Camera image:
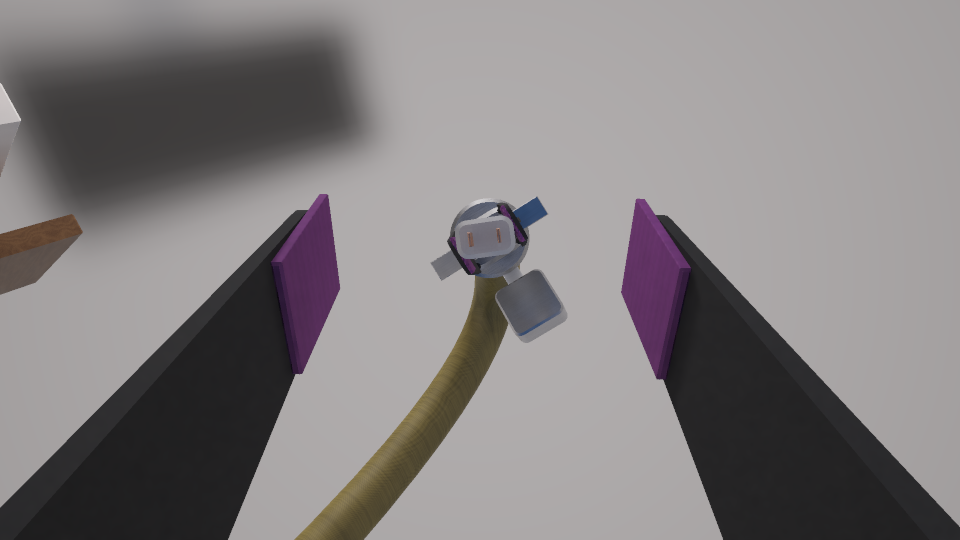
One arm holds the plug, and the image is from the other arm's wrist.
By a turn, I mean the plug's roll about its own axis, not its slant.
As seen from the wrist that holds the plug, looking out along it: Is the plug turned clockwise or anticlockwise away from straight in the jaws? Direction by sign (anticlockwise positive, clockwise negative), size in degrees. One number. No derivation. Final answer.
24
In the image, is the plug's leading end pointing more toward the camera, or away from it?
Toward
